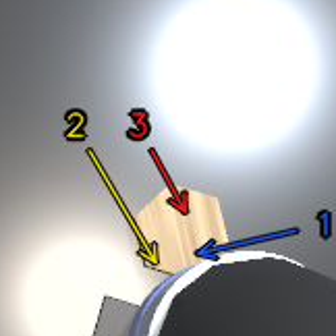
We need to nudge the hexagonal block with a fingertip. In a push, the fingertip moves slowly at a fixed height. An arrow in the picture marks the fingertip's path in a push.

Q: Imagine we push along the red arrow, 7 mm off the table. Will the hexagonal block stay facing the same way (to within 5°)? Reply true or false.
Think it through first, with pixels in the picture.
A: The push goes from [151, 150] to [185, 211].
In the picture, it goes mostly down.
The center of mass is at [180, 232].
The push's line passes right of the center of mass.
Pushing down, right of the center of mass, turns it clockwise.
Answer: false
